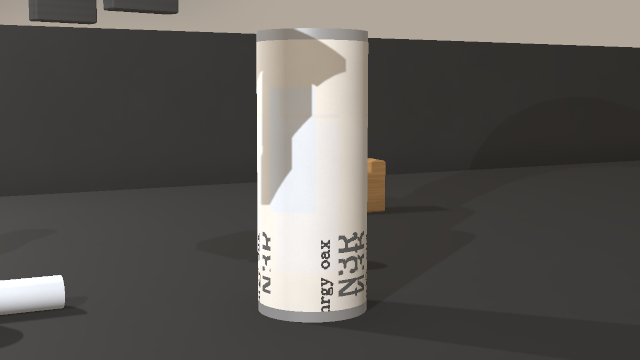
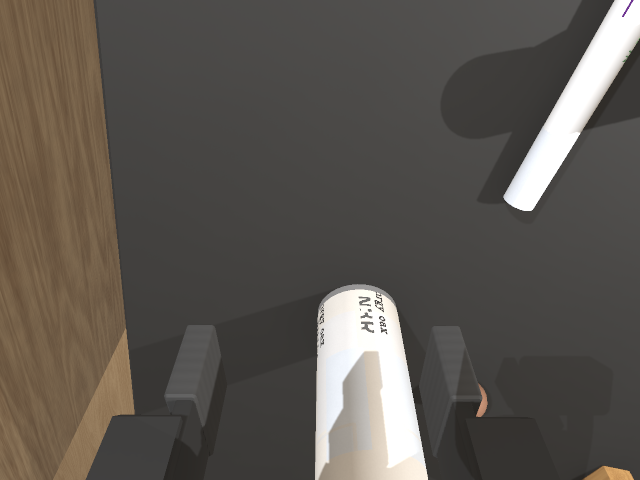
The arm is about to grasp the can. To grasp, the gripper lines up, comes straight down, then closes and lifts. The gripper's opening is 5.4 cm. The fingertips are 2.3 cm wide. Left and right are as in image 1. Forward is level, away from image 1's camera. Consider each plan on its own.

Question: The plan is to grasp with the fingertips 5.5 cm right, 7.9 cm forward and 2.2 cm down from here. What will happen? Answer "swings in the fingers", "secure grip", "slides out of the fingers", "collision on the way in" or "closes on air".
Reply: slides out of the fingers

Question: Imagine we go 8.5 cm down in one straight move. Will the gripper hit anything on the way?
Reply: No.

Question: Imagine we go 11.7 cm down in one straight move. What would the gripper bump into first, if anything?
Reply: Nothing

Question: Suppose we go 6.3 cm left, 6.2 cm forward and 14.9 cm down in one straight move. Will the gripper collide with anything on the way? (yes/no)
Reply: yes

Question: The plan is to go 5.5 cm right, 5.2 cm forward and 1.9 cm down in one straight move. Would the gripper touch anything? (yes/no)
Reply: no
